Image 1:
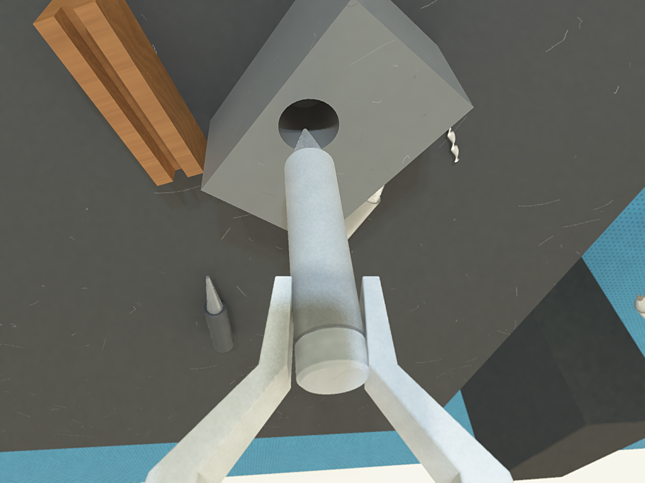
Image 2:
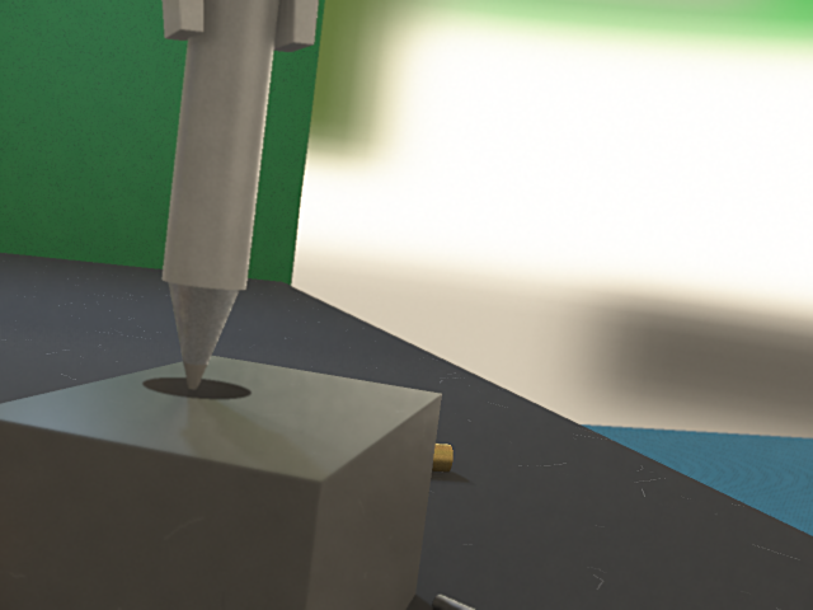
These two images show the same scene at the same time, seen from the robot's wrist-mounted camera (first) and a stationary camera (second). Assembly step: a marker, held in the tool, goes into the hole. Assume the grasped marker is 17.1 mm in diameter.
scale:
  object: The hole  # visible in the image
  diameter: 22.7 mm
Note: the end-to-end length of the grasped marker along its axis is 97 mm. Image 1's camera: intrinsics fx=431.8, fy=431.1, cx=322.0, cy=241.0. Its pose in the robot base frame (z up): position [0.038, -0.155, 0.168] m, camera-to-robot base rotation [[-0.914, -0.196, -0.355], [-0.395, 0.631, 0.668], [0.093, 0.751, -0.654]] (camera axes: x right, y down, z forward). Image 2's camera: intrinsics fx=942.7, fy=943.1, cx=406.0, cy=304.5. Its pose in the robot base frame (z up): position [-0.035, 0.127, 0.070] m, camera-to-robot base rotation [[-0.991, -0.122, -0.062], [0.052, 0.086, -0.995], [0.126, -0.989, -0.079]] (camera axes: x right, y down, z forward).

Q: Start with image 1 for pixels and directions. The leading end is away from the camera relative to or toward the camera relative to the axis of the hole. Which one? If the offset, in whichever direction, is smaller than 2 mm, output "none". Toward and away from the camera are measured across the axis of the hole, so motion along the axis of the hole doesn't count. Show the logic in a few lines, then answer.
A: Image 1: leading end at [305, 130], hole at [308, 126]
Image 2: leading end at [192, 388], hole at [197, 387]
Let g be the gap along the axis, d the offset away from image 1's camera, and s the offset to the right in image 1
s ≈ -1.6 mm
In image 1 it looks 1.3 mm out along the axis: 0.56 g + 0.83 d + 0.01 s = 1.3
In image 2 it looks -0.2 mm out along the axis: 0.98 g - 0.18 d + 0.06 s = -0.2
Solving: g = 0.2 mm, d = 1.5 mm
Final answer: none

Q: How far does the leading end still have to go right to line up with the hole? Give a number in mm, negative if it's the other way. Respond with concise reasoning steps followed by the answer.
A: Leading end at [305, 130], hole at [308, 126]
Gap along the axis ≈ 0.2 mm
Pushed straight in, it lands at [305, 130]
Its miss has a component of 4.3 px left
Scale that way ≈ 2.68 px/mm
Offset = 4.3 / 2.68 = 1.6 mm
Final answer: +1.6

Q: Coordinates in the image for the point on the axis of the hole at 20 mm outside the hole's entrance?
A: [313, 160]

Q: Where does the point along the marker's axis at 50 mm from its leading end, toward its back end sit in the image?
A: [316, 228]

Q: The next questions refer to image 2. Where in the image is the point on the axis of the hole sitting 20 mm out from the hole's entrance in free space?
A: [208, 294]

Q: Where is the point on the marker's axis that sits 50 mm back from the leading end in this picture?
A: [219, 149]

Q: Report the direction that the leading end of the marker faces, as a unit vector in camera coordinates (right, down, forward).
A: [-0.13, 0.99, 0.08]

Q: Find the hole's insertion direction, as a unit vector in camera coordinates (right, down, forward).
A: [-0.13, 0.99, 0.08]

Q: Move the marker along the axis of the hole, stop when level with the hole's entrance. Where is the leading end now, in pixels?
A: [192, 389]

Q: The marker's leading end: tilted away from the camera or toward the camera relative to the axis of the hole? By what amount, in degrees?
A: 0°

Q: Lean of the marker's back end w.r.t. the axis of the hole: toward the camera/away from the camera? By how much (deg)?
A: 0°

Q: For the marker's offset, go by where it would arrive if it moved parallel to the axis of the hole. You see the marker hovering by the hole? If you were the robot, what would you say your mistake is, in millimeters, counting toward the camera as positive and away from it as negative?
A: +1.9 mm

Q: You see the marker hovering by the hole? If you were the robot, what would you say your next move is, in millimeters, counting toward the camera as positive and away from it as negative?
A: -1.9 mm

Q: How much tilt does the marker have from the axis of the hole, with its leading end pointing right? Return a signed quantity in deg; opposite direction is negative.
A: 0
